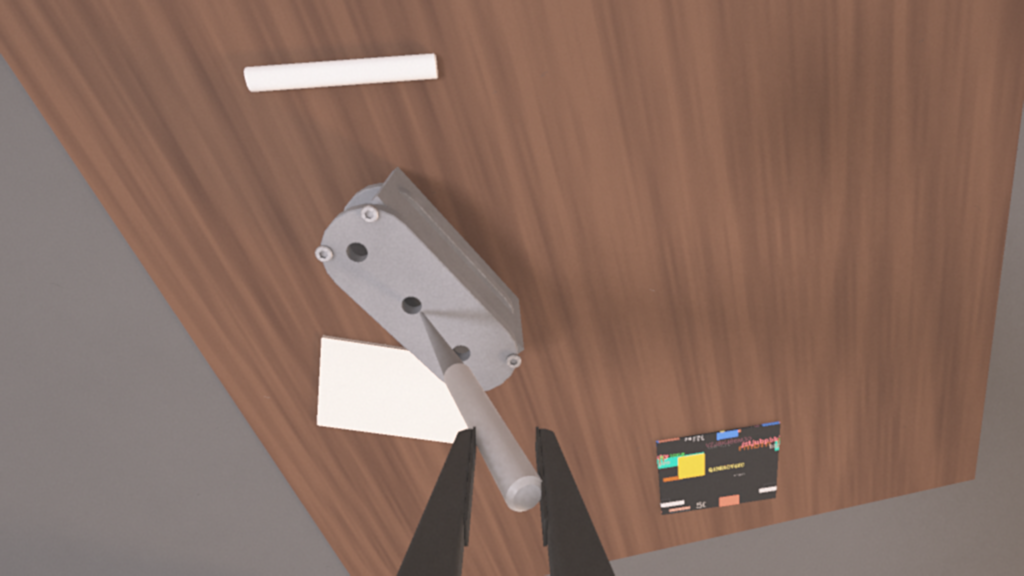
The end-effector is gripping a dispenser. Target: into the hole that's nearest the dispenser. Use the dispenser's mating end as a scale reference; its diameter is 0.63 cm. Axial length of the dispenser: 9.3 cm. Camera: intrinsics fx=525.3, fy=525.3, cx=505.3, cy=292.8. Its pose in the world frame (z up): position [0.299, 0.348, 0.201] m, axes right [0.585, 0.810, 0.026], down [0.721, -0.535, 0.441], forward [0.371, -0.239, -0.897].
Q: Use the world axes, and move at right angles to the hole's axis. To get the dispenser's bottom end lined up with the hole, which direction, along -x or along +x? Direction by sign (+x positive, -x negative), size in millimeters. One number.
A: -4
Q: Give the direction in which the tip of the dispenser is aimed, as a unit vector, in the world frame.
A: [-0.09, -0.32, -0.94]
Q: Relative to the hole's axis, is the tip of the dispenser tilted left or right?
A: left
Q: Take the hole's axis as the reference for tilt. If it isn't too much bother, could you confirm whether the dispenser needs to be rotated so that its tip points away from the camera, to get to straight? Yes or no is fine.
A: No
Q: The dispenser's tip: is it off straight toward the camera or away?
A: Away, by 12°.
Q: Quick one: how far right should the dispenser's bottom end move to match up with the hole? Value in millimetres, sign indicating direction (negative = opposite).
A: -4
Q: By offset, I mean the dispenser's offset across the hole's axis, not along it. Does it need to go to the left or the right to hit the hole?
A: left
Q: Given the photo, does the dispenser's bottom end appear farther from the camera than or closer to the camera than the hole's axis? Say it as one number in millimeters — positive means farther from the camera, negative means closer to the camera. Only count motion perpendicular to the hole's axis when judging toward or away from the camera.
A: 1
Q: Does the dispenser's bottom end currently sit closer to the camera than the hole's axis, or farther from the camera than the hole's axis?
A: farther
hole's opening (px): (411, 305)
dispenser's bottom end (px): (421, 313)
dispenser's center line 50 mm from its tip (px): (461, 382)
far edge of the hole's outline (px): (409, 314)
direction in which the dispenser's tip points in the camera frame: [-0.34, -0.30, 0.89]
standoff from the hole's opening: 1 mm
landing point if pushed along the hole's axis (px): (421, 311)
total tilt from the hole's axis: 20°
